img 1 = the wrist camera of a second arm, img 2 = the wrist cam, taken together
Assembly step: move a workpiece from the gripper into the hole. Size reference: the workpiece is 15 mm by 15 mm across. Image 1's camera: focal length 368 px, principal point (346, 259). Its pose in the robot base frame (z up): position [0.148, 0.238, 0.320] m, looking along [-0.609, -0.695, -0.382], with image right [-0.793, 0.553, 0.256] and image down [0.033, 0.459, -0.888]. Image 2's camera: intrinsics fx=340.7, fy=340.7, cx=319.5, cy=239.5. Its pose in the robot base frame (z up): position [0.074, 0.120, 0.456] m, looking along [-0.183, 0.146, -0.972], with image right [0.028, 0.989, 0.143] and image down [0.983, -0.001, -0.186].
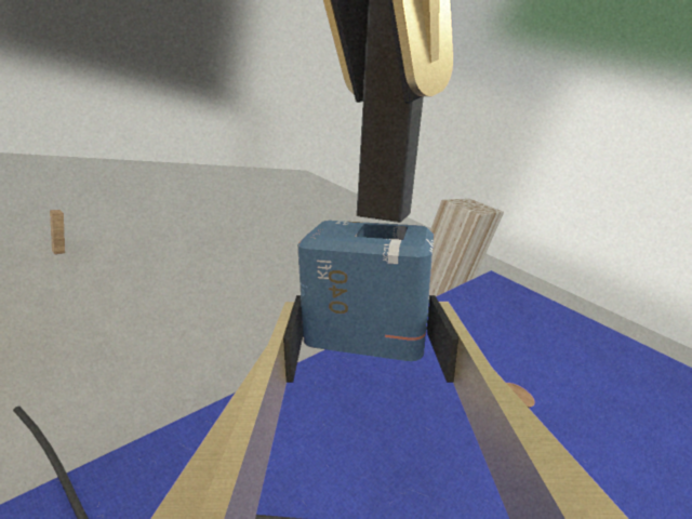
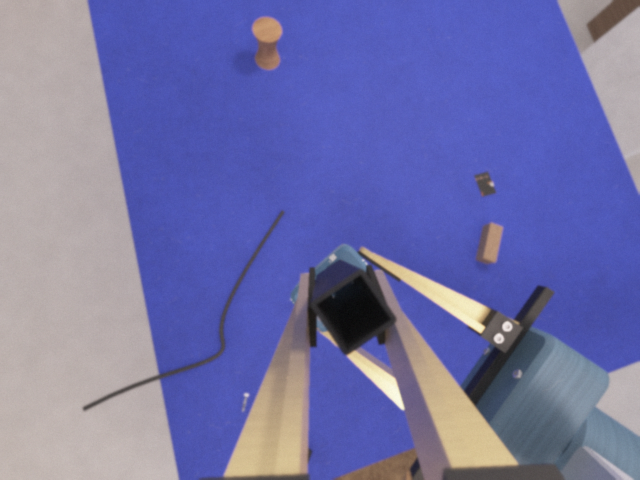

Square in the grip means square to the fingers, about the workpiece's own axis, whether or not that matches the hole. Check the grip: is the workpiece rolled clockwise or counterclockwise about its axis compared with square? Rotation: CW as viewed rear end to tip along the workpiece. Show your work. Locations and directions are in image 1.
Across its tip, its midline runs from (362, 211) to (406, 217)
Square in the fingers, that would run from (369, 209) to (400, 219)
So it's rolled about 32° counterclockwise
Answer: Counterclockwise
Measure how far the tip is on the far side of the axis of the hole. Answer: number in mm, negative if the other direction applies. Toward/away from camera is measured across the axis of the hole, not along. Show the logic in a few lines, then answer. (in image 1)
Tip at (384, 214), hole at (382, 231)
Gap along the axis ≈ 5.2 mm
Pushed straight in, it lands at (383, 229)
Its miss has a component of 2.0 px away from the camera
Scale that way ≈ 0.85 px/mm
Offset = 2.0 / 0.85 = 2.4 mm
Answer: 2.4
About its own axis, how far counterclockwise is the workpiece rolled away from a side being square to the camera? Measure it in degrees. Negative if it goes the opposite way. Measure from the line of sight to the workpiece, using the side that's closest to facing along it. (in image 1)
-15
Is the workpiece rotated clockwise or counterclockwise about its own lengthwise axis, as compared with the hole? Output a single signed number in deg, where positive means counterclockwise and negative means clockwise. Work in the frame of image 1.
-8
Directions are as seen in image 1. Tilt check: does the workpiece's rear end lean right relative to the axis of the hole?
Yes
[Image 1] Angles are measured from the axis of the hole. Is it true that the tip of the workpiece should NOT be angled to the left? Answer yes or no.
yes
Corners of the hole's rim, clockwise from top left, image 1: (364, 223), (408, 226), (403, 240), (354, 236)
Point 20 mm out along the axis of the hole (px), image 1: (384, 169)
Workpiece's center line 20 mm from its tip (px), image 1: (389, 152)
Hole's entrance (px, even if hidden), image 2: (339, 281)
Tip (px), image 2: (336, 279)
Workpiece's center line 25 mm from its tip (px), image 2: (339, 284)
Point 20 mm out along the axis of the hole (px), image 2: (340, 287)
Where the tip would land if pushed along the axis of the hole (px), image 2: (336, 278)
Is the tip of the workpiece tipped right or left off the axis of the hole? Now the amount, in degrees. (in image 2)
Left, 2°
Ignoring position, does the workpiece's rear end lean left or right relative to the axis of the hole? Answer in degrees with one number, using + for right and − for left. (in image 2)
2
